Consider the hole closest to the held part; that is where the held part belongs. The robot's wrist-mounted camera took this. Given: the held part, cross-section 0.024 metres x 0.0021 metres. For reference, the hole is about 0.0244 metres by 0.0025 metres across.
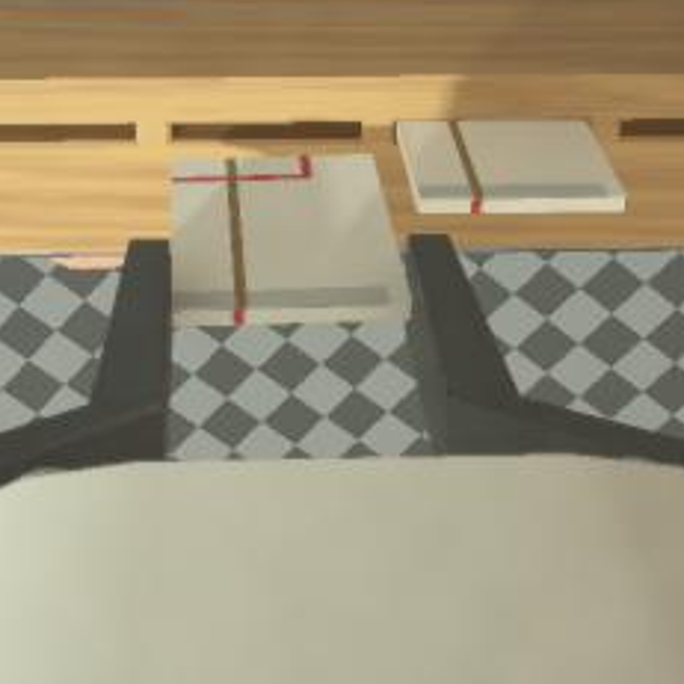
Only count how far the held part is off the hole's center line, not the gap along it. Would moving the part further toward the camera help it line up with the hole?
No
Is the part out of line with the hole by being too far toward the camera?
Yes
